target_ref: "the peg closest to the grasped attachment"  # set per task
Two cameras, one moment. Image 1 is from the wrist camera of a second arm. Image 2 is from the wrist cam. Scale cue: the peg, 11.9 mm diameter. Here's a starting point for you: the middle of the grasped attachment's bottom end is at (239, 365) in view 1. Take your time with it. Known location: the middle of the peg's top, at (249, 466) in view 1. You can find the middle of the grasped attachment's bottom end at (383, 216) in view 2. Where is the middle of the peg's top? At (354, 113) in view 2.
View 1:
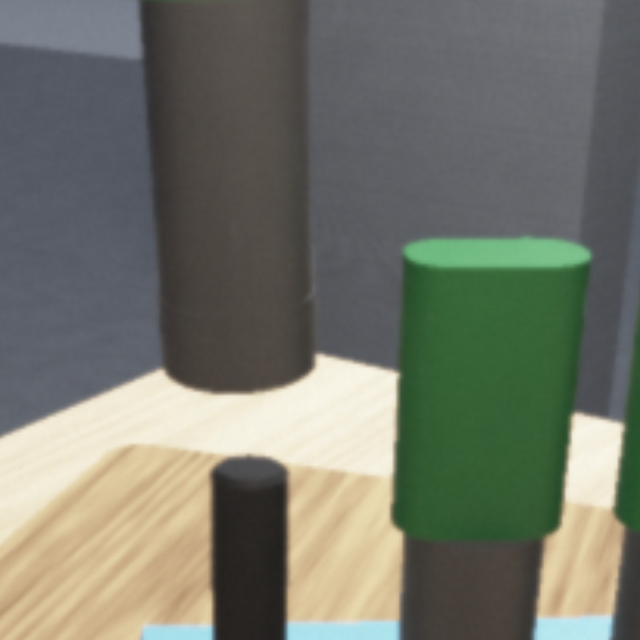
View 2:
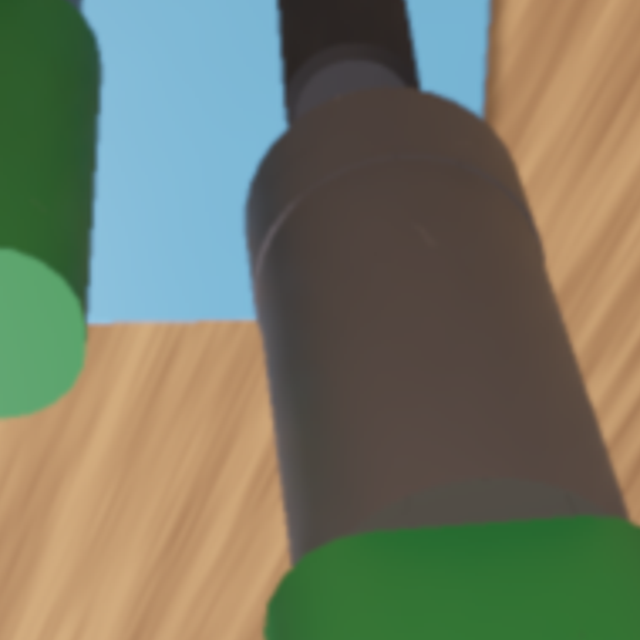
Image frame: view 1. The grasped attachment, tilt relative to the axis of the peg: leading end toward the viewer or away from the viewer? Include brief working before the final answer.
If it were straight, the grasped attachment would be seen about 71° from end-on
It's seen about 68° from end-on
Its back end leans 71 - 68 = 3° toward the viewer, so its leading end points away from the viewer
So: away

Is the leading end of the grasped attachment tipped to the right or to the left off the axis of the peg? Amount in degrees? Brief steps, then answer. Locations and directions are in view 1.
Leading end at (239, 365)
30 mm back along its center line: (230, 154)
If it were straight, that would be at (239, 151)
The difference has a component of 8.6 px to the left
At about 7.47 px/mm, that's 8.6 / 7.47 = 1.2 mm
Its back end leans asin(1.2 / 30) = 2° that way, so its leading end points to the right
So: right, 2°
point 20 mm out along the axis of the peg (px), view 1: (249, 337)
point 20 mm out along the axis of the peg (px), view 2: (369, 241)
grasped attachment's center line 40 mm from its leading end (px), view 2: (451, 514)
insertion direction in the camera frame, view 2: [-0.06, -0.68, 0.73]
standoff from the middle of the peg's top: 15.7 mm
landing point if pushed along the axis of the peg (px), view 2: (370, 117)
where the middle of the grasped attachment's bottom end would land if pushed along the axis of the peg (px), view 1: (240, 466)
